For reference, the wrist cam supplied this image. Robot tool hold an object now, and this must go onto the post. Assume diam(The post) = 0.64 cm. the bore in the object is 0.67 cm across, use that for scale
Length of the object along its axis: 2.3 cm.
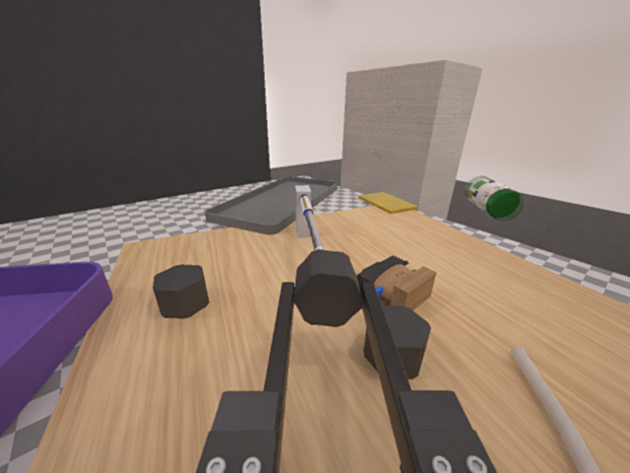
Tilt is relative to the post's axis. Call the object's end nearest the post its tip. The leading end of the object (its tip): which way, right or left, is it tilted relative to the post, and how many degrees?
Right, 6.4°
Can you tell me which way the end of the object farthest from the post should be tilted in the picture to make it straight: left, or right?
Right
